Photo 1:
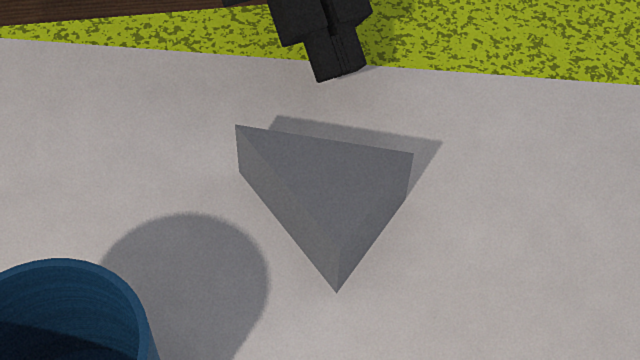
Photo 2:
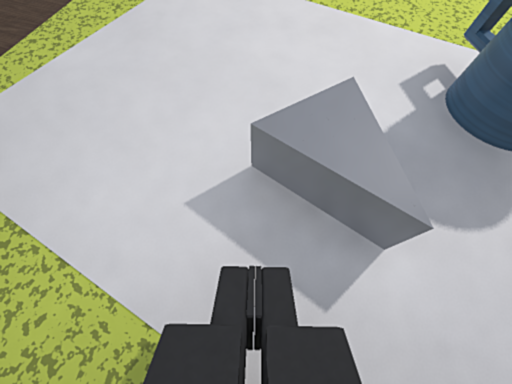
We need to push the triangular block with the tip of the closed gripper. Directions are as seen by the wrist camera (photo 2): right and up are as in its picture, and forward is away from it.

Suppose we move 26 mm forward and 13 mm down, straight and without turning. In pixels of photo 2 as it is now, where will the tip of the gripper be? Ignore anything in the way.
[254, 287]

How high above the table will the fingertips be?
0 mm

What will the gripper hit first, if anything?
The table
